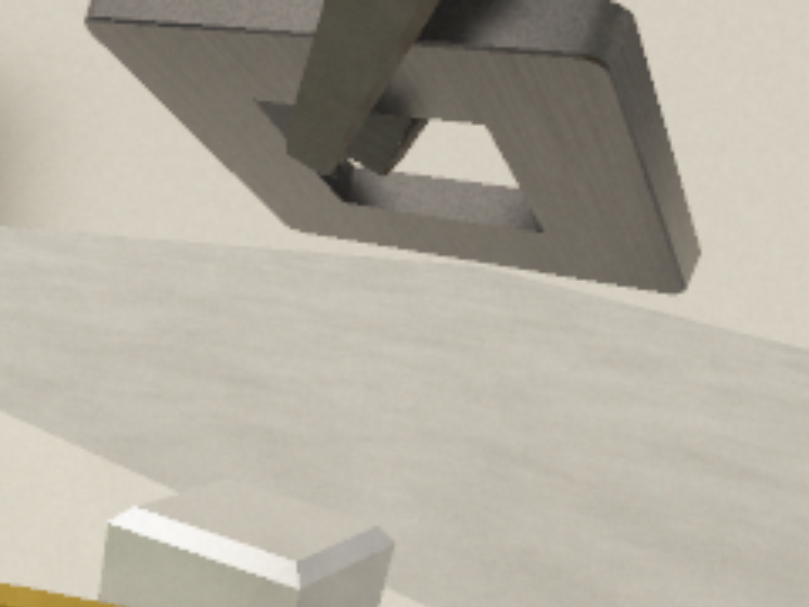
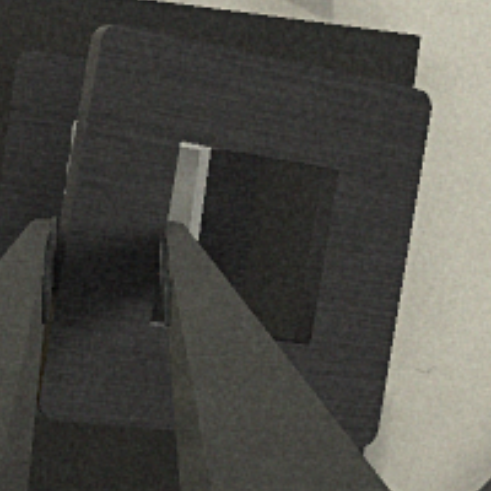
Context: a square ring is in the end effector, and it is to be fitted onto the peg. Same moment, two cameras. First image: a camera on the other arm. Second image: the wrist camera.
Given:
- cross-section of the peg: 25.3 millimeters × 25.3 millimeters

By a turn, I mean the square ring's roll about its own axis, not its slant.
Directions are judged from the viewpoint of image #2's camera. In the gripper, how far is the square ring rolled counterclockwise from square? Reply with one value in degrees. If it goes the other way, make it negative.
-10
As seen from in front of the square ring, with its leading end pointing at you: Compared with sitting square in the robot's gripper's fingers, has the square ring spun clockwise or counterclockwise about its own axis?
counterclockwise
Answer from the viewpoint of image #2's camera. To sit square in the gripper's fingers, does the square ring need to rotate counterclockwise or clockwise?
counterclockwise
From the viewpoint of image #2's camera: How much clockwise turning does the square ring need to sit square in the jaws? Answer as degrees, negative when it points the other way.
-10
